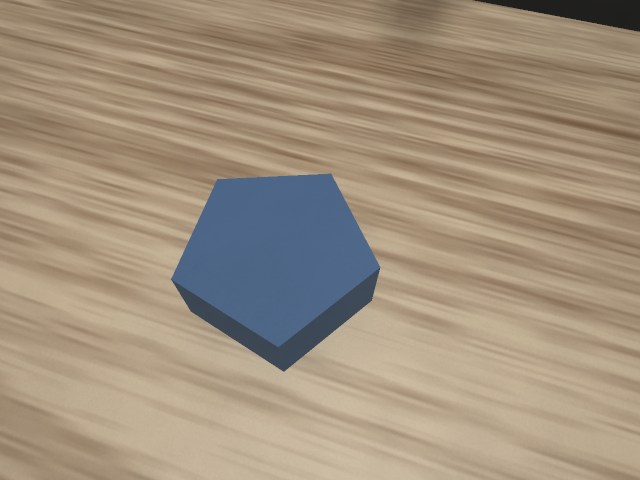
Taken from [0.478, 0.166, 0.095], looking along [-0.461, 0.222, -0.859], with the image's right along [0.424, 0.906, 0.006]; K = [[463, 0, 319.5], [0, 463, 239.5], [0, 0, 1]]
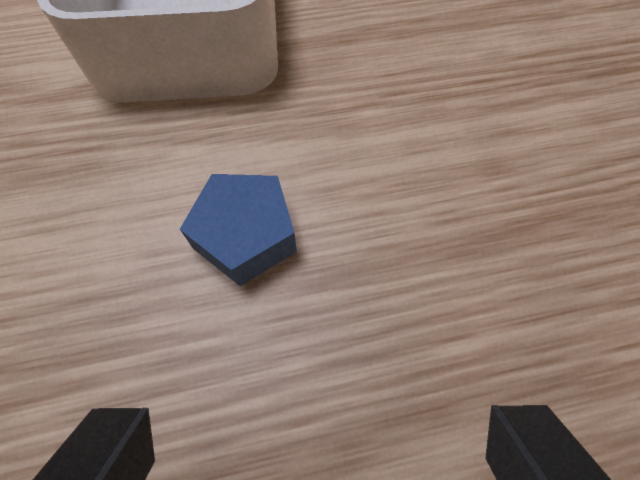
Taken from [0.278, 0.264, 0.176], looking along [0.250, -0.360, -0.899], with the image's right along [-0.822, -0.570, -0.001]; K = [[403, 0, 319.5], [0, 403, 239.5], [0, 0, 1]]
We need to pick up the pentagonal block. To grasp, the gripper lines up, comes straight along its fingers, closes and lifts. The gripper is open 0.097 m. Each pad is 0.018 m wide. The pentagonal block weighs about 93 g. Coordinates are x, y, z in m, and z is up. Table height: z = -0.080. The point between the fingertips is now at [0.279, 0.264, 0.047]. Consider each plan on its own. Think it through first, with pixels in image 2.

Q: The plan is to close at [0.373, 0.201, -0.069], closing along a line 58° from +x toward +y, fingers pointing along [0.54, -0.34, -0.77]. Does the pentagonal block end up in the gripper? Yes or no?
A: Open fingertips: [185, 285] and [324, 232]
Their height above the table: 0.011 m
Way in: clear.
The fingers overlap it by 0.020 m from their tips.
Width at the pads: 0.053 m
Once gripped, the pads press on it about 20° from head-on.
Weight: about 93 g
Center of mass: [243, 225]
The pads can hold that.
Answer: Yes

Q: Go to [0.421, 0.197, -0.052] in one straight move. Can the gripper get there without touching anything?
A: Path of the gripper's tip: [320, 432] to [201, 205]
Height above the table: 0.127 m to 0.028 m
After 0.172 m, a finger hits the pentagonal block at [283, 225].
Answer: No.

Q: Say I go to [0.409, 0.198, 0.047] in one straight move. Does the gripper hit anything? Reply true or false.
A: Path of the gripper's tip: [320, 432] to [158, 101]
Height above the table: 0.127 m to 0.127 m
Nothing is in the way.
Answer: false
